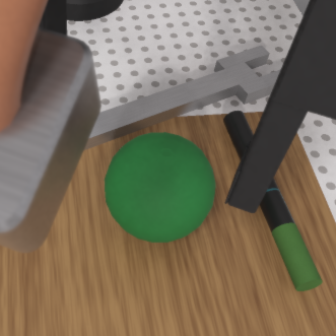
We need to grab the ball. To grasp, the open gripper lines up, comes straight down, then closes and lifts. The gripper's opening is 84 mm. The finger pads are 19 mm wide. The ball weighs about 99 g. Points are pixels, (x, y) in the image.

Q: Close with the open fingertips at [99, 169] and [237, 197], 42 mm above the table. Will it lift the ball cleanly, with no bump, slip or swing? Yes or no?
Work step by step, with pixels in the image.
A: Way in: clear.
The fingers overlap it by 26 mm from their tips.
Width at the pads: 65 mm
Once gripped, the pads press on it about 10° from head-on.
Weight: about 99 g
Center of mass: [159, 187], 2 mm horizontally from the middle of where it's gripped
The pads can hold that.
Answer: Yes
